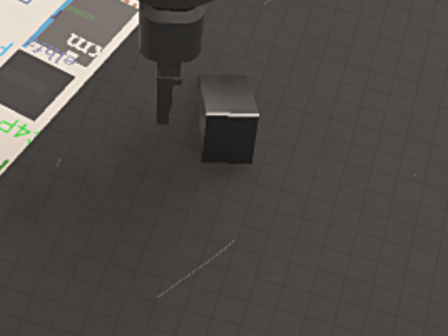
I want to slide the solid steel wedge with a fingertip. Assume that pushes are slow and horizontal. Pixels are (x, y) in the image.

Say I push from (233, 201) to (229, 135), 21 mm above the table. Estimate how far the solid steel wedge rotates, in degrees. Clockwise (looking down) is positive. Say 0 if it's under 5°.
0
